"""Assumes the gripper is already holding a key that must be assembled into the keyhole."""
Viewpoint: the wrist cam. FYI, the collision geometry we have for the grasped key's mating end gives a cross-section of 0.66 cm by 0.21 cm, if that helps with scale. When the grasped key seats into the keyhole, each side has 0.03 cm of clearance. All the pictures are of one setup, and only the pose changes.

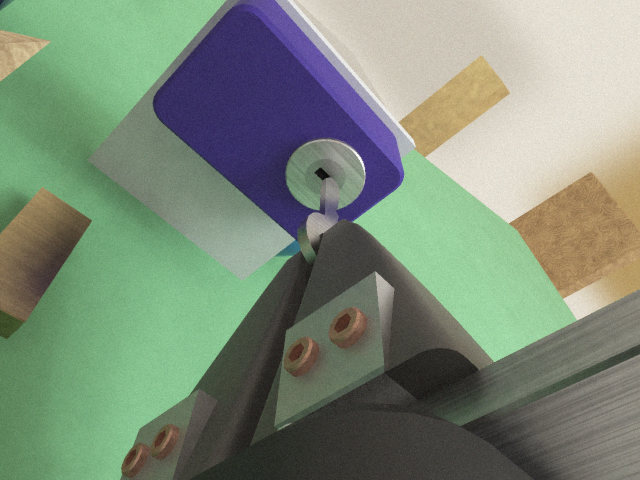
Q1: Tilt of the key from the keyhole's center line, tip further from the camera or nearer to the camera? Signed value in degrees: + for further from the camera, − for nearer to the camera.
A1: -6

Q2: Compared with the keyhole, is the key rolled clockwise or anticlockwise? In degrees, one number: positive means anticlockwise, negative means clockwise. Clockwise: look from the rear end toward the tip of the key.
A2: 0

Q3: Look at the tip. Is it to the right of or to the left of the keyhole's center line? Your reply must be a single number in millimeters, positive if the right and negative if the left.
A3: 1.9
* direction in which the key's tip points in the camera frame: [0.03, -0.65, 0.76]

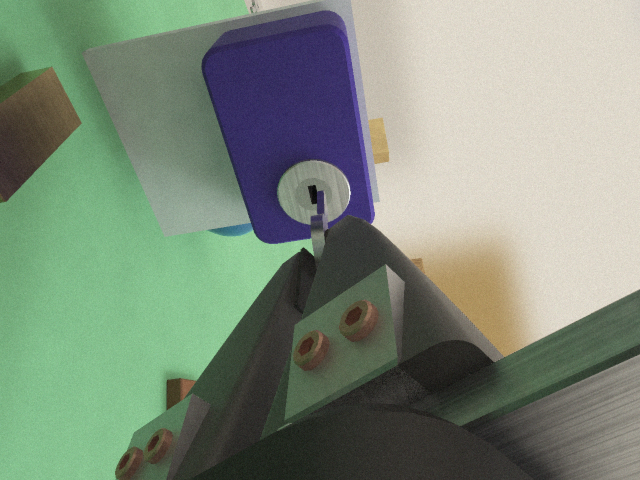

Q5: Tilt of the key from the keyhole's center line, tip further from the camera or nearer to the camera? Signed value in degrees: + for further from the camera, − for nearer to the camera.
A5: 1

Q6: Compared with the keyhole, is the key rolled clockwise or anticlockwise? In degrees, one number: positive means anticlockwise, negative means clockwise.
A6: 0

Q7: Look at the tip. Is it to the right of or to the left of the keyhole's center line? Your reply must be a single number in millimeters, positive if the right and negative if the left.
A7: 2.8
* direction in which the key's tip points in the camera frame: [-0.01, -0.55, 0.83]

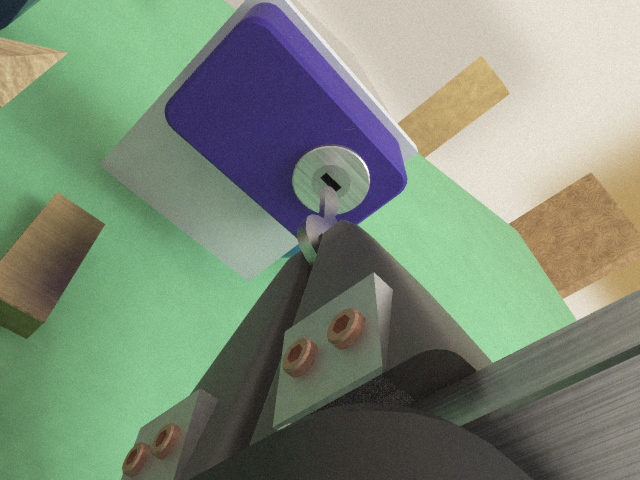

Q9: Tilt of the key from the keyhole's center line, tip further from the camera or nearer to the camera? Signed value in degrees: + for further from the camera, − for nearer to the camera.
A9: 0

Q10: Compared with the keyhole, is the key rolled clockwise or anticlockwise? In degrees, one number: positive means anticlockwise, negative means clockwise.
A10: 0

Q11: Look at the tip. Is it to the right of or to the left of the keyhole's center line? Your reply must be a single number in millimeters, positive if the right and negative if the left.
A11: 0.0
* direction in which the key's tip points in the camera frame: [0.03, -0.57, 0.82]

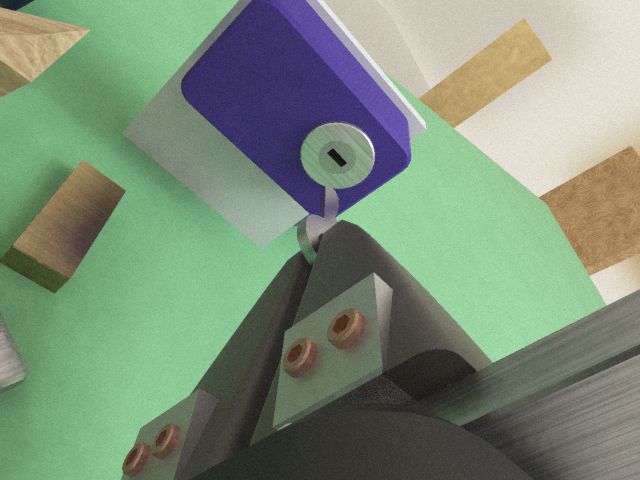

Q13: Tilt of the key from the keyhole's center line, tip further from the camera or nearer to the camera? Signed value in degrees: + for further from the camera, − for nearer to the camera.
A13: 5

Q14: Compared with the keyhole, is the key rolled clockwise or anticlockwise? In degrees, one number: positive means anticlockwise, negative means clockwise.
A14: 0

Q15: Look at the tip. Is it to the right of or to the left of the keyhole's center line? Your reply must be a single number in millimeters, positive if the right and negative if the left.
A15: -0.5
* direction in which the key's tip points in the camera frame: [0.03, -0.57, 0.82]
